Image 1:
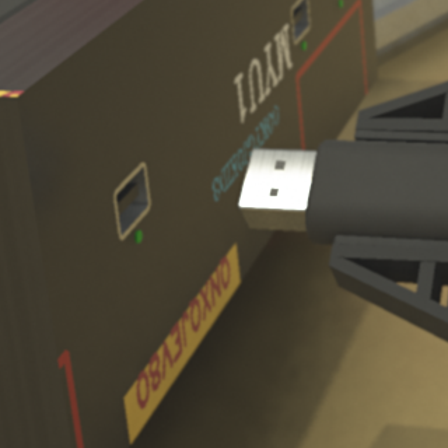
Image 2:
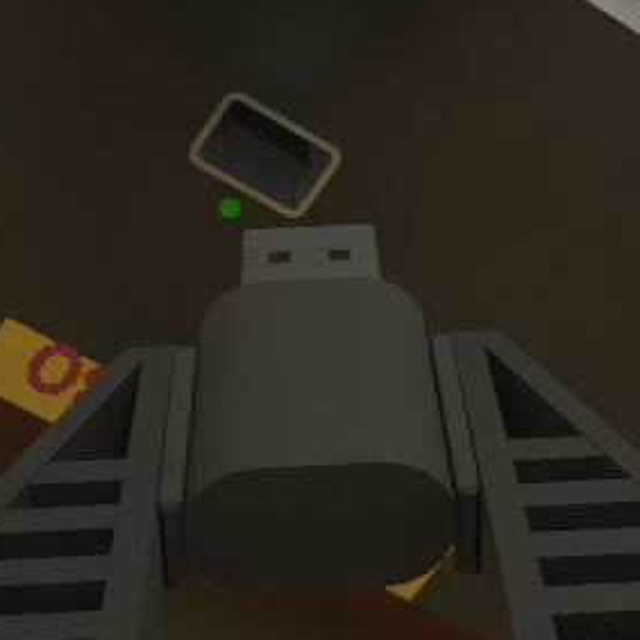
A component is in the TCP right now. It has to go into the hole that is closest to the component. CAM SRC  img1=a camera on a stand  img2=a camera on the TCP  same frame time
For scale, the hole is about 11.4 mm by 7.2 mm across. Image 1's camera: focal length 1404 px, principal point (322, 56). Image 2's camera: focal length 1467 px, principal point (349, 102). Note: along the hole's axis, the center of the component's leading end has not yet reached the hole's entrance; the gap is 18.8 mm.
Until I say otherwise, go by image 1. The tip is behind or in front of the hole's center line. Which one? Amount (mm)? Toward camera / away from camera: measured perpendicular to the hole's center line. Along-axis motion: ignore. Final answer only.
Behind, 3 mm
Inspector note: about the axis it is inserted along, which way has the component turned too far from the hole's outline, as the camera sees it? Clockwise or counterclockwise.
counterclockwise
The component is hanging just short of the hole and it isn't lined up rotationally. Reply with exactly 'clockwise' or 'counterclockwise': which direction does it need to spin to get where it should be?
clockwise
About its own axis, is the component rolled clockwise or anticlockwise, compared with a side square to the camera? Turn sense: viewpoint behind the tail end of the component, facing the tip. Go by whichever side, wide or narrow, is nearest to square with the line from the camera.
Clockwise
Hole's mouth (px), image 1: (132, 200)
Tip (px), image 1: (250, 188)
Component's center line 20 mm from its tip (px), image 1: (373, 194)
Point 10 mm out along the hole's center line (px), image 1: (191, 203)
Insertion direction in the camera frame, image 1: [-0.96, -0.02, 0.28]
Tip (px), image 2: (309, 260)
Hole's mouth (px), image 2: (265, 155)
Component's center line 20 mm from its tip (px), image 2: (315, 398)
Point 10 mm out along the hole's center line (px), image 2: (264, 203)
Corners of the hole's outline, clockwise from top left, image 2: (234, 97), (335, 156), (295, 212), (194, 155)
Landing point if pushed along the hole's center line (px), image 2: (305, 164)
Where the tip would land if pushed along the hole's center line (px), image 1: (140, 183)
